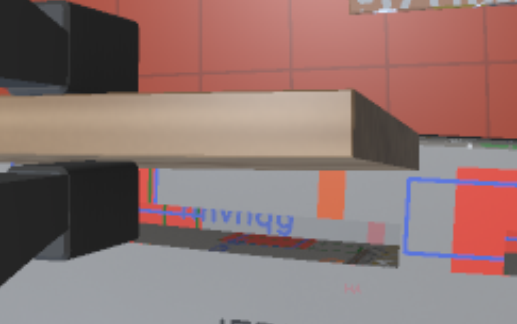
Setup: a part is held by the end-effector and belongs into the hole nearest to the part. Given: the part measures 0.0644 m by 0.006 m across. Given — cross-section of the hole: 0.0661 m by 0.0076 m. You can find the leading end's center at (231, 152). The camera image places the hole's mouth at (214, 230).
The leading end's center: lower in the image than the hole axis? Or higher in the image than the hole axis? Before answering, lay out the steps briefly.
Leading end at (231, 152), hole at (214, 230)
Gap along the axis ≈ 2.9 mm
Pushed straight in, it lands at (237, 151)
Its miss has a component of 71.7 px toward the top of the picture
Scale that way ≈ 5.66 px/mm
Offset = 71.7 / 5.66 = 12.7 mm
Answer: higher
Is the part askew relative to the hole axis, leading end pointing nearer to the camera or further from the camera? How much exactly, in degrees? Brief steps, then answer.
Leading end at (231, 152)
50 mm back along its center line: (93, 133)
If it were straight, that would be at (92, 163)
The difference has a component of 6.5 px nearer to the camera
At about 7.65 px/mm, that's 6.5 / 7.65 = 0.8 mm
Its rear end leans asin(0.8 / 50) = 1° that way, so its leading end points further from the camera
Answer: 1° further
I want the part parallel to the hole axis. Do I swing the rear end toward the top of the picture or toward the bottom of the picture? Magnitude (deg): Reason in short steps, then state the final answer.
Leading end at (231, 152)
50 mm back along its center line: (93, 133)
If it were straight, that would be at (92, 163)
The difference has a component of 29.1 px toward the top of the picture
At about 8.77 px/mm, that's 29.1 / 8.77 = 3.3 mm
Its rear end leans asin(3.3 / 50) = 4° that way, so its leading end points toward the bottom of the picture
Answer: 4° down
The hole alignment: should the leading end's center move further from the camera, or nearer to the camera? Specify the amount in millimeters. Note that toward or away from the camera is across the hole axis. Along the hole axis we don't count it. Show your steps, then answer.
Leading end at (231, 152), hole at (214, 230)
Gap along the axis ≈ 2.9 mm
Pushed straight in, it lands at (237, 151)
Its miss has a component of 39.7 px nearer to the camera
Scale that way ≈ 5.32 px/mm
Offset = 39.7 / 5.32 = 7.5 mm
Answer: 7.5 mm further
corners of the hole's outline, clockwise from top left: (55, 193), (400, 224), (398, 268), (54, 232)
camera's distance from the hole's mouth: 14.4 cm
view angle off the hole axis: 21°
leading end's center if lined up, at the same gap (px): (208, 232)
